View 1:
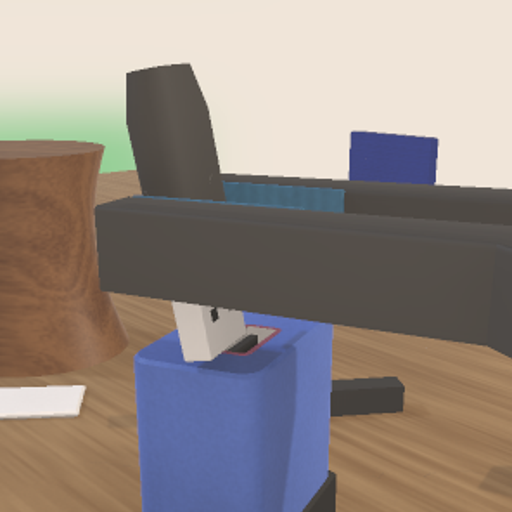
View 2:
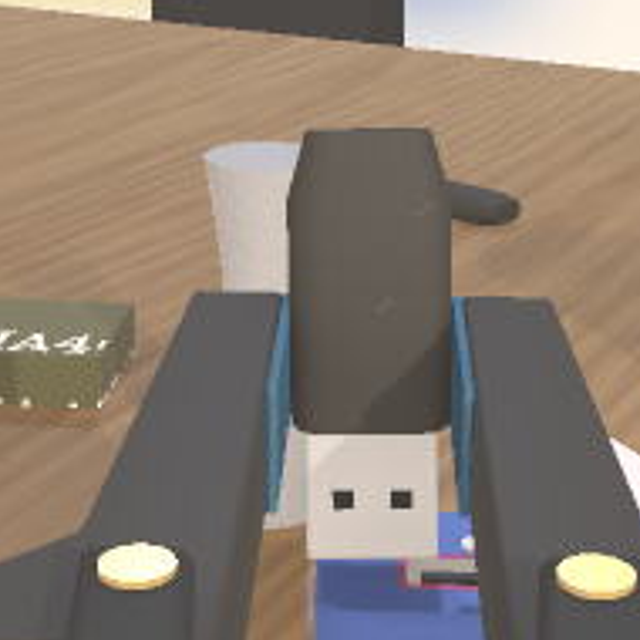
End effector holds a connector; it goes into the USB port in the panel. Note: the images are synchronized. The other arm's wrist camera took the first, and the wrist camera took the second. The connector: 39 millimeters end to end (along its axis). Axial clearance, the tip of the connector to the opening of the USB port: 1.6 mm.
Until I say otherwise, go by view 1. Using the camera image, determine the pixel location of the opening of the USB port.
(246, 339)

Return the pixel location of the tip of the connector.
(216, 347)

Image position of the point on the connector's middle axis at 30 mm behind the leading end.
(173, 137)

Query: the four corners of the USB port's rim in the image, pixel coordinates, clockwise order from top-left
(214, 349), (248, 326), (277, 329), (244, 354)

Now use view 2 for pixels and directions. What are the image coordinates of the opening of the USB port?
(474, 572)

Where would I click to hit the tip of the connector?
(373, 552)

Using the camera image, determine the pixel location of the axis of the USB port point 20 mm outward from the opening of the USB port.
(483, 372)

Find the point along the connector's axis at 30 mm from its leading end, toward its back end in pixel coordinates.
(369, 230)

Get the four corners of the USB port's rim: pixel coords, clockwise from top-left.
(406, 558), (539, 561), (544, 587), (406, 584)

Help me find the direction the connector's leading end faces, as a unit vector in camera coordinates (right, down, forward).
[0.01, 0.99, 0.17]

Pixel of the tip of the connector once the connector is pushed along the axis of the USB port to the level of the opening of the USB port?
(372, 568)

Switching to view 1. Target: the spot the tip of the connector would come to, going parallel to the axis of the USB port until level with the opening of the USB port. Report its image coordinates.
(217, 357)

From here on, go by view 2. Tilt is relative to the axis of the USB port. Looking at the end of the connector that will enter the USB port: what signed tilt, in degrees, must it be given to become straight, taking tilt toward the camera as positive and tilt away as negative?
-10°

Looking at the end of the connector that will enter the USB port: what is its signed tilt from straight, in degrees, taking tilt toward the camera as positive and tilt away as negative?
10°

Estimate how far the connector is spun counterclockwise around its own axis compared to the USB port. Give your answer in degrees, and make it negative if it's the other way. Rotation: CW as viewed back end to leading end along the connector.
0

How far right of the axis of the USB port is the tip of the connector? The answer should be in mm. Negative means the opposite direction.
-9.4

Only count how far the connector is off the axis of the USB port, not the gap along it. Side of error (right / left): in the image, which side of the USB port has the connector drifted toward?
Left

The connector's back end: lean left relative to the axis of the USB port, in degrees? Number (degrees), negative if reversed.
2

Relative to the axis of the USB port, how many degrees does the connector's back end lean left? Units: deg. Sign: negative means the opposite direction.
2
